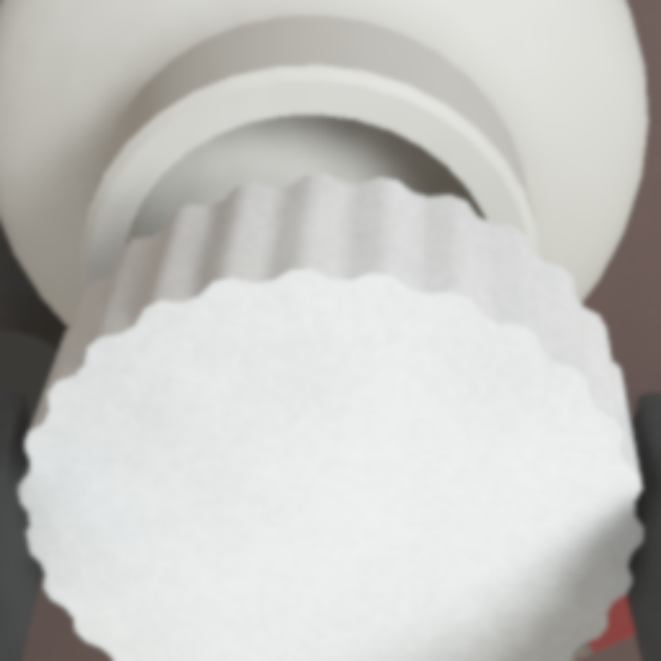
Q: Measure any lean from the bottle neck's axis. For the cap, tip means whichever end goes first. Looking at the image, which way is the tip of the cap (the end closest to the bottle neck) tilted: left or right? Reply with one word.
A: right

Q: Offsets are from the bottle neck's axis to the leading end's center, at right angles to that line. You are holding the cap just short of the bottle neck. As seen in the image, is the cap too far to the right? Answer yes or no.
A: Yes

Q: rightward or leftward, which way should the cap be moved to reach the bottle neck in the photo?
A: leftward

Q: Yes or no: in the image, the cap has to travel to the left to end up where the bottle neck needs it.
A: Yes

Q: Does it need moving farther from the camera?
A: No.

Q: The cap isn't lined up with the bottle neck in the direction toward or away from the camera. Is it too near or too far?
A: Too far

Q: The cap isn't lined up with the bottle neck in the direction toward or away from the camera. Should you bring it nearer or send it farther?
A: Nearer
